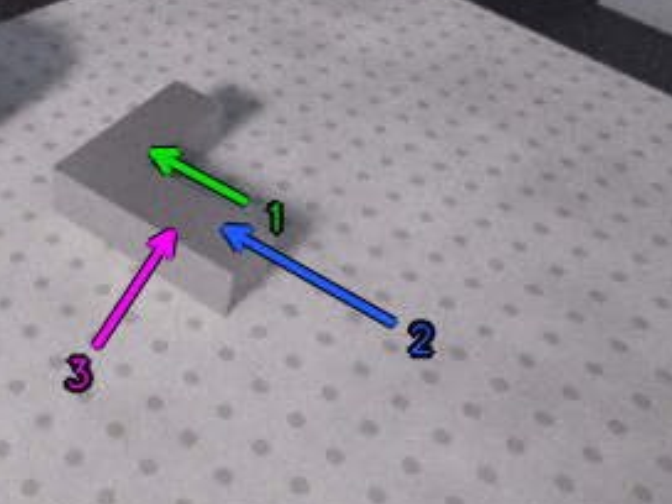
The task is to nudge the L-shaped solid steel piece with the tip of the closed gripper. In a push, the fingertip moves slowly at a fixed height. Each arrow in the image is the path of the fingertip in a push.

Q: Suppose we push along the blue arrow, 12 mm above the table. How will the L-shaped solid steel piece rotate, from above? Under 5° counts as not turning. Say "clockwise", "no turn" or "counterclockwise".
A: no turn
